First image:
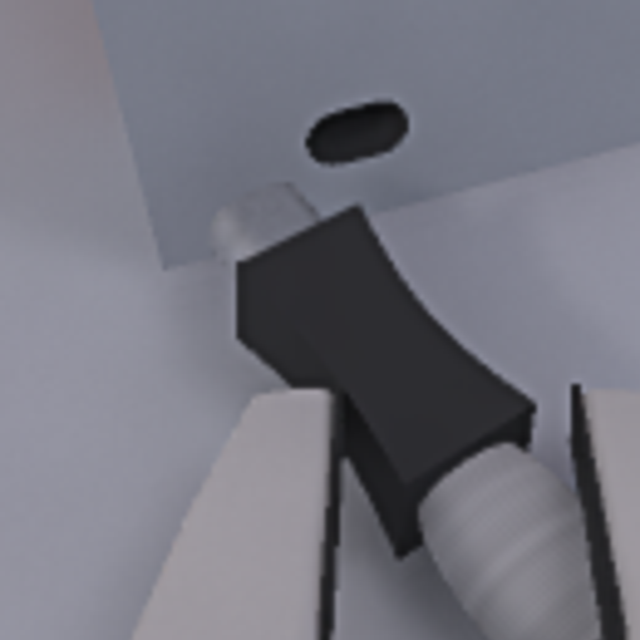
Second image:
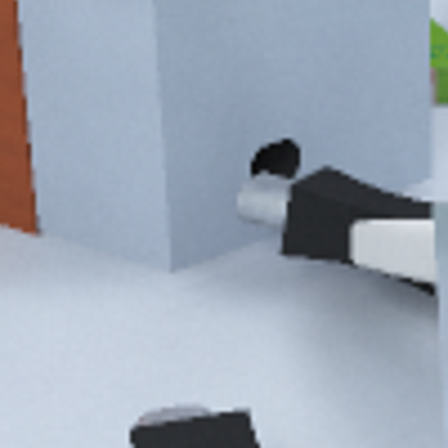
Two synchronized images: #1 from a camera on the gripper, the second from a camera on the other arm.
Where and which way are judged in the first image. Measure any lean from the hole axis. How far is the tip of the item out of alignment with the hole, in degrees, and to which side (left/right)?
19 degrees, left

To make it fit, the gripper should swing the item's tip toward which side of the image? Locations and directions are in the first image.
Right

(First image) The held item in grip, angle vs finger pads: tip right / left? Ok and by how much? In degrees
left, 35 degrees

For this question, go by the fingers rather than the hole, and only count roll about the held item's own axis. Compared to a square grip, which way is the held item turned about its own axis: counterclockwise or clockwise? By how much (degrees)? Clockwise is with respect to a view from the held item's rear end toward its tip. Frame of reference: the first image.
clockwise, 3 degrees

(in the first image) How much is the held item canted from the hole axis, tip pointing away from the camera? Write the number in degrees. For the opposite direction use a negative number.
-11

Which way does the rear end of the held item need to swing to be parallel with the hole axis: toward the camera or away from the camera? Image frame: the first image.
toward

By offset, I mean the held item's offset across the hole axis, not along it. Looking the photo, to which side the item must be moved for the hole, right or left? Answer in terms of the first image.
Right

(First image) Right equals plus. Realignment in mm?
10.9 mm

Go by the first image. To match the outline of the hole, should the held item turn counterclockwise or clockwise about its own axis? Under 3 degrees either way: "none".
counterclockwise

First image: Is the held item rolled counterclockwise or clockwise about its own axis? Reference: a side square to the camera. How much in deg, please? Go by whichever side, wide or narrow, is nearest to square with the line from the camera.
clockwise, 24 degrees
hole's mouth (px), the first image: [358, 133]
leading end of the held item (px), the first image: [252, 213]
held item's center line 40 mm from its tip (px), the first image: [553, 588]
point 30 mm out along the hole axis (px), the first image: [452, 384]
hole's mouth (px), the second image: [275, 164]
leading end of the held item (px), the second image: [250, 195]
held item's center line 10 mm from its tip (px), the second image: [321, 214]
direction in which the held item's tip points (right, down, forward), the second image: [-0.88, -0.31, 0.37]
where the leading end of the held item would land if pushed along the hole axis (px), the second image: [216, 186]
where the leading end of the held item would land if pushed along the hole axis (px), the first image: [240, 166]

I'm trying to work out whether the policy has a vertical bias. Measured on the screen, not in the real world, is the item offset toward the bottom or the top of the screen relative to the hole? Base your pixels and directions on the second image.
Bottom
